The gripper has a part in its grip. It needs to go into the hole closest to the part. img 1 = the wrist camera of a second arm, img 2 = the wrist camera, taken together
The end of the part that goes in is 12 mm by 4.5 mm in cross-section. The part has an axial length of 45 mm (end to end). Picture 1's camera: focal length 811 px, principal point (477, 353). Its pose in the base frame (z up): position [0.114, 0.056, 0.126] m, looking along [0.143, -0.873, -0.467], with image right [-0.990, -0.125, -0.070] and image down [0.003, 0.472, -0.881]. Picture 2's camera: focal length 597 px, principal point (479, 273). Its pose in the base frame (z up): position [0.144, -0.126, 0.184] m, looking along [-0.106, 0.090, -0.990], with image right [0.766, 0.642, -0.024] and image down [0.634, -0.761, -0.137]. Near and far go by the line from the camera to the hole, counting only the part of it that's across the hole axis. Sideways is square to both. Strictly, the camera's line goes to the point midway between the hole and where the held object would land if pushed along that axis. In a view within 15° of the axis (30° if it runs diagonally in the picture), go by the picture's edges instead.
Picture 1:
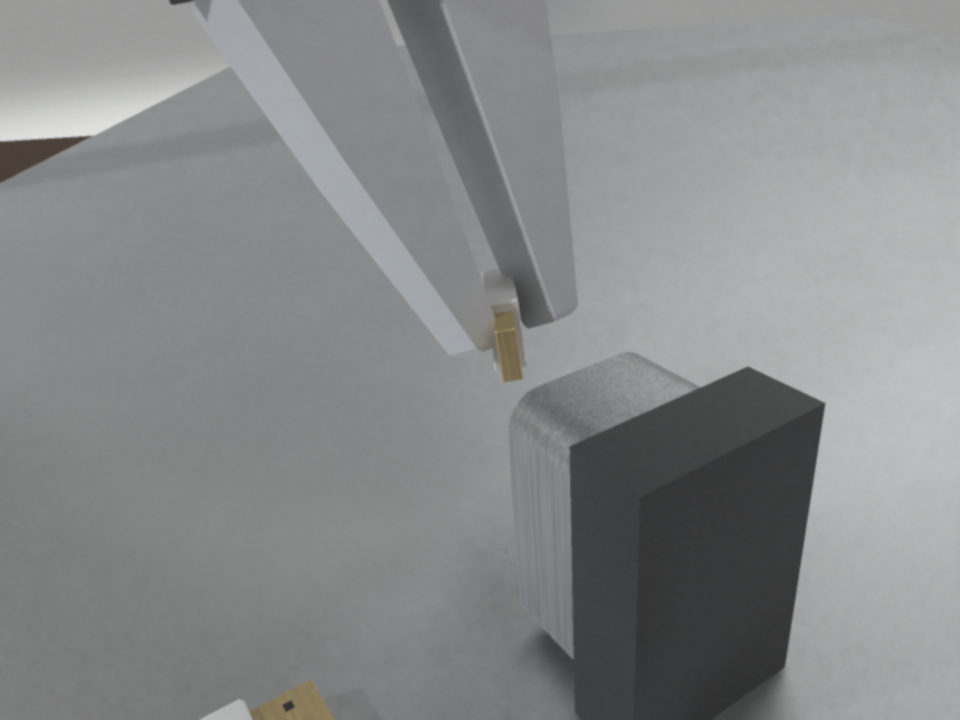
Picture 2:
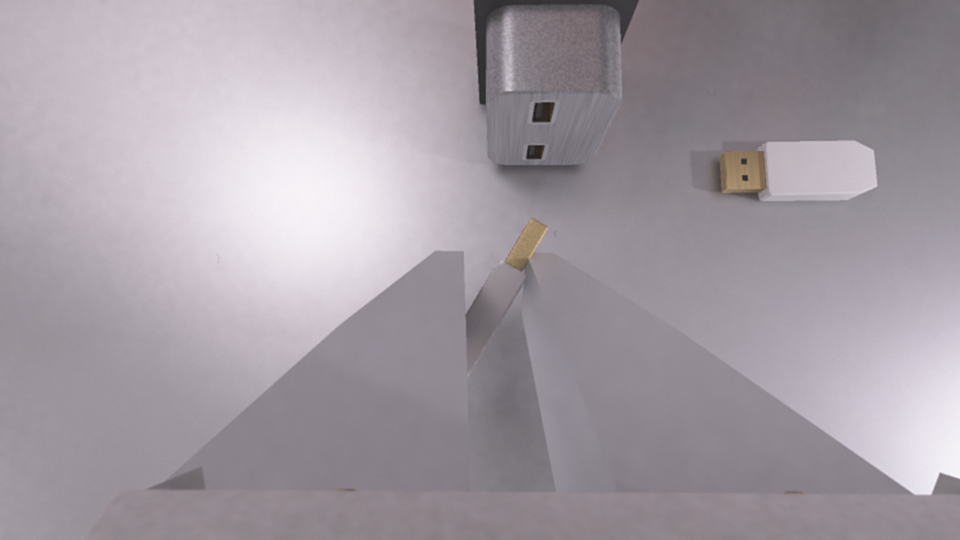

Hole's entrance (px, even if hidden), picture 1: (588, 416)
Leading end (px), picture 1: (509, 356)
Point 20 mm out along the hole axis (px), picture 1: (525, 375)
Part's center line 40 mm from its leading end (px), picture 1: (500, 299)
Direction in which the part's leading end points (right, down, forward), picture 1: [0.02, 0.37, -0.93]
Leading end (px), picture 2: (537, 224)
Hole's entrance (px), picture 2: (543, 112)
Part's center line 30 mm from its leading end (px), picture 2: (473, 332)
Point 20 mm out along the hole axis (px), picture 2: (543, 191)
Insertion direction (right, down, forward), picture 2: [0.01, -0.99, 0.14]
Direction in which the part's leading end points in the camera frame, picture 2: [0.51, -0.86, 0.00]
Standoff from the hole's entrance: 0.028 m
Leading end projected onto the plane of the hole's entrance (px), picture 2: (537, 111)
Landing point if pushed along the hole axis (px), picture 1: (594, 411)

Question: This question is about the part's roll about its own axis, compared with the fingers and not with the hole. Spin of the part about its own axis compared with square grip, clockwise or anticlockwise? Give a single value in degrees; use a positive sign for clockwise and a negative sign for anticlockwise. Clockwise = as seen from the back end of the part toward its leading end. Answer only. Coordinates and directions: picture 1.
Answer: -3

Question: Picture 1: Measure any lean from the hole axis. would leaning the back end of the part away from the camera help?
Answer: no

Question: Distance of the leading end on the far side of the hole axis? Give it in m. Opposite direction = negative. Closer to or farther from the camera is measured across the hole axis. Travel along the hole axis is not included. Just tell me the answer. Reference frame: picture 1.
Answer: 0.001

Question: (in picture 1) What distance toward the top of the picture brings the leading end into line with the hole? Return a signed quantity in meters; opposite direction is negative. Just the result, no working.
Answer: -0.002

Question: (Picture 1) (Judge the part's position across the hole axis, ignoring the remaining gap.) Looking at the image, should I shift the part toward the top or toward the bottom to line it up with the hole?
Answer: Shift it toward the bottom of the image.

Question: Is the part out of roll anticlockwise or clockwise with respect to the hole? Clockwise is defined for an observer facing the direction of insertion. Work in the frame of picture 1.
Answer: Clockwise

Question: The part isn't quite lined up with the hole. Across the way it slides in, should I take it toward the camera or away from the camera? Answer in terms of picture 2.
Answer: away

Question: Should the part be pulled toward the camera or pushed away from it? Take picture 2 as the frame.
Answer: pushed

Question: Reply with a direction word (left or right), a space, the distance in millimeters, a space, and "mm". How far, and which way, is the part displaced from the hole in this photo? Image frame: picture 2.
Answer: left 1 mm

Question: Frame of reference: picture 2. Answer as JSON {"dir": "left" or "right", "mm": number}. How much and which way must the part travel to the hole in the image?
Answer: {"dir": "right", "mm": 1}

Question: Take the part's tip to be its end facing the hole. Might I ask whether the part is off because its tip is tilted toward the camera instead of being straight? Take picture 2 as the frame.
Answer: Yes

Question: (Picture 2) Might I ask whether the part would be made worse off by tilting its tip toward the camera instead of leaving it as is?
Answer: Yes
